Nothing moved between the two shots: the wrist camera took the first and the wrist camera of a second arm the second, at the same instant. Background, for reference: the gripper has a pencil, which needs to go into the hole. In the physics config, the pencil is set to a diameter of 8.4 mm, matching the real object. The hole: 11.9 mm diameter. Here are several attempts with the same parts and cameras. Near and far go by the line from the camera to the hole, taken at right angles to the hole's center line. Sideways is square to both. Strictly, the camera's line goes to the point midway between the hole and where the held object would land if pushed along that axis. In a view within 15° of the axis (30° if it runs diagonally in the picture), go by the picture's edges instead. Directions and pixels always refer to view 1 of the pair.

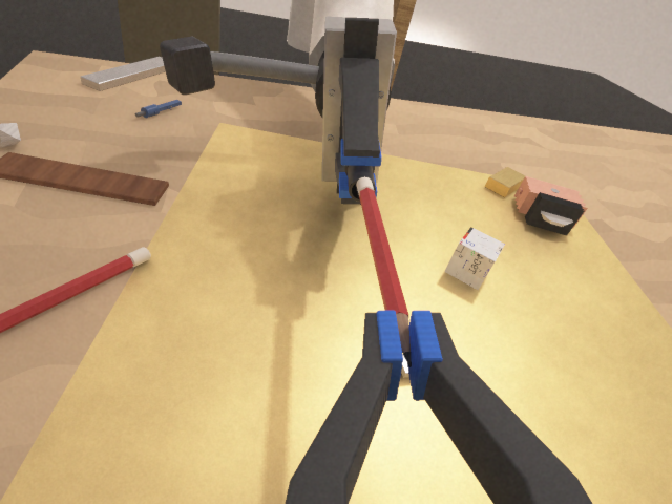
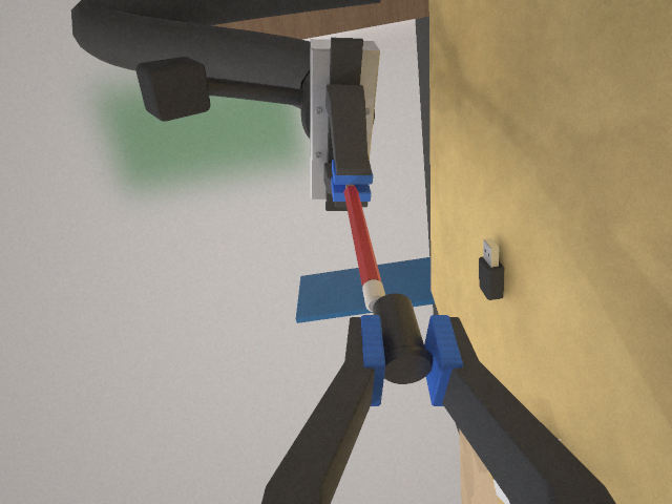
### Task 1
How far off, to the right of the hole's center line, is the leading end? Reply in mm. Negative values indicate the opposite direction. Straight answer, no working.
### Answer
1

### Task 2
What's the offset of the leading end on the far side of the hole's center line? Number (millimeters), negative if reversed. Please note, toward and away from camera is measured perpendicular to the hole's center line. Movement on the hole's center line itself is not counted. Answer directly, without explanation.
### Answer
-5

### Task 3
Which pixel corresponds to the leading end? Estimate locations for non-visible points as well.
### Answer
(364, 183)

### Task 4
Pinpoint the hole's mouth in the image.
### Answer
(362, 190)

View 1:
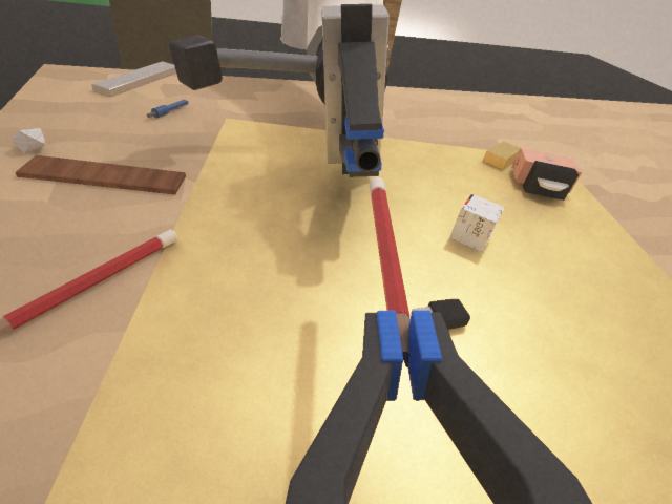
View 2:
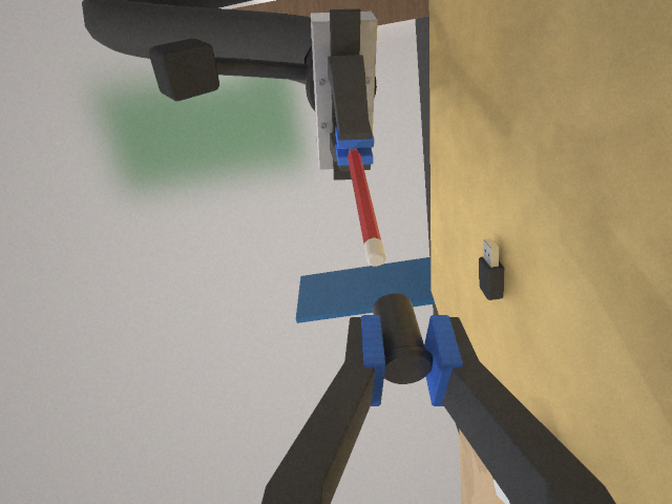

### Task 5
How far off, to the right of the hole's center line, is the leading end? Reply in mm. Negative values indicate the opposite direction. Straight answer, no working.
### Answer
2

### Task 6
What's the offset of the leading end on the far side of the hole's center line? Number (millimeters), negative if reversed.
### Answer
-1

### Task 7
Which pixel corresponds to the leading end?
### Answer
(376, 183)

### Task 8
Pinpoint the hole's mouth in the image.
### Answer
(368, 161)

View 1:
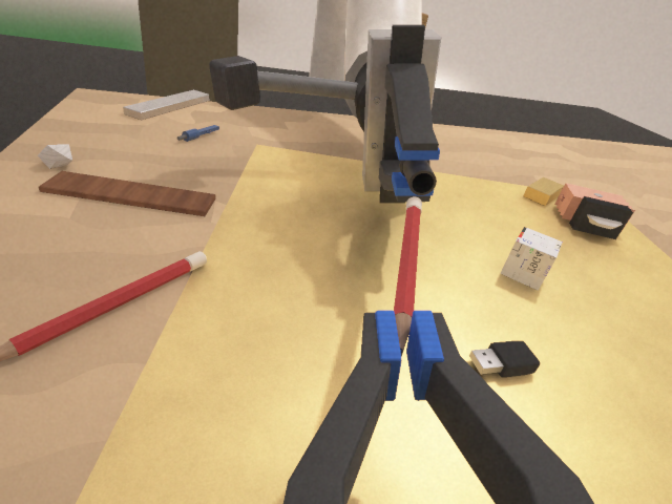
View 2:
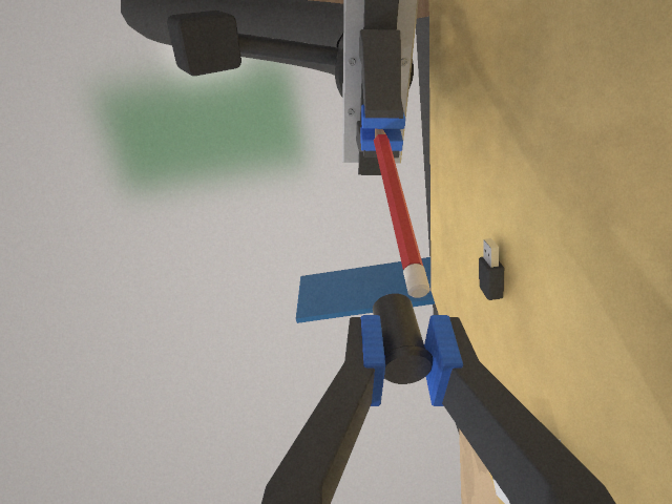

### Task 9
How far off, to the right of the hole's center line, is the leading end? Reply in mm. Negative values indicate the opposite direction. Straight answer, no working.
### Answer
-8

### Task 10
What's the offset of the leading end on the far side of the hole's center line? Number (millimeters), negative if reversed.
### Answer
8

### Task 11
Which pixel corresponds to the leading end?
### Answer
(414, 203)

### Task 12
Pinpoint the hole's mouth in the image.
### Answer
(422, 183)

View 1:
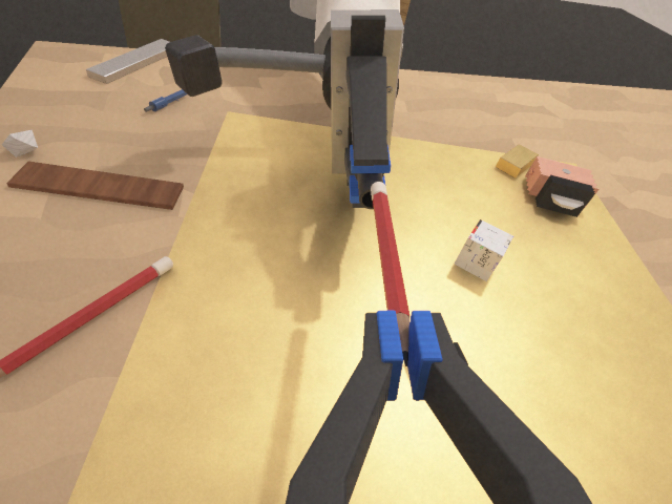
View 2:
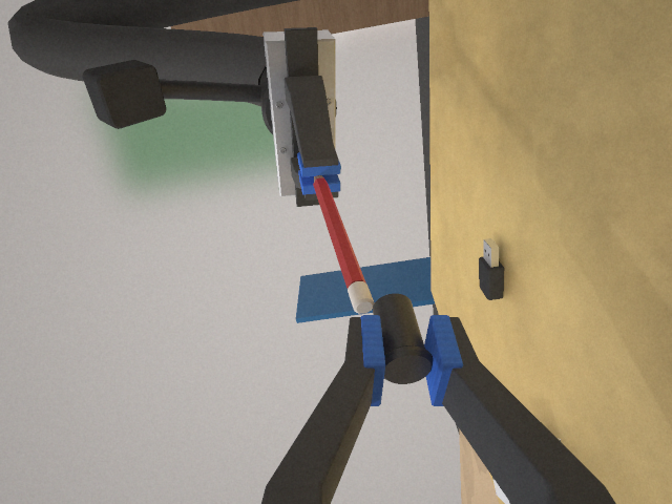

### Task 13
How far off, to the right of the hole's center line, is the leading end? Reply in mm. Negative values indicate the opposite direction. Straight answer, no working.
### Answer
4

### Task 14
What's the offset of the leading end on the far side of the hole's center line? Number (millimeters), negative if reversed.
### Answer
-10

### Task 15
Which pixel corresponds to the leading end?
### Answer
(378, 187)

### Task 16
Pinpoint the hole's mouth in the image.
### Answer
(372, 199)

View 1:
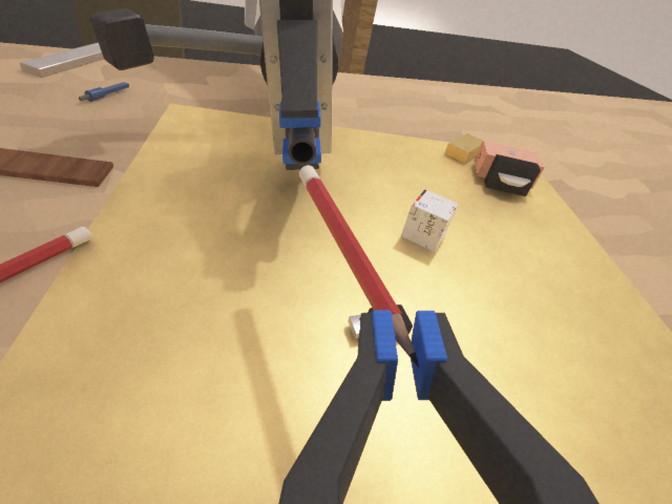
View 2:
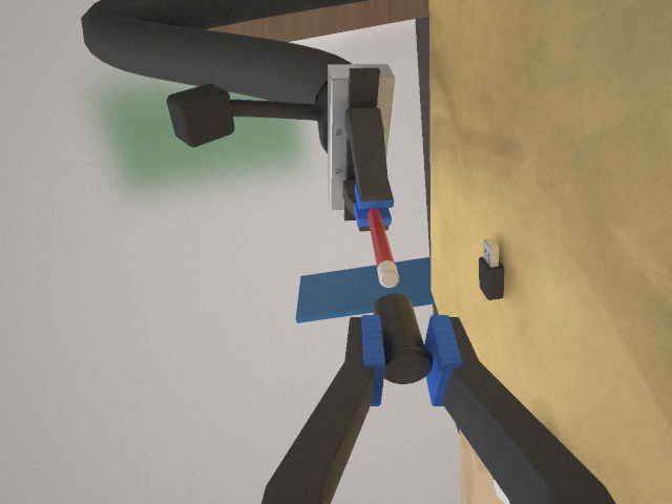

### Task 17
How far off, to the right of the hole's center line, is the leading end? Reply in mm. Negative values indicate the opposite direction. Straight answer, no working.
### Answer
2

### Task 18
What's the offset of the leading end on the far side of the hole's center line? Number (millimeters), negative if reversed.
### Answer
2

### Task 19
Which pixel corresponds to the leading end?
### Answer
(306, 171)

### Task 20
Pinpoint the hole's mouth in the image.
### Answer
(302, 152)
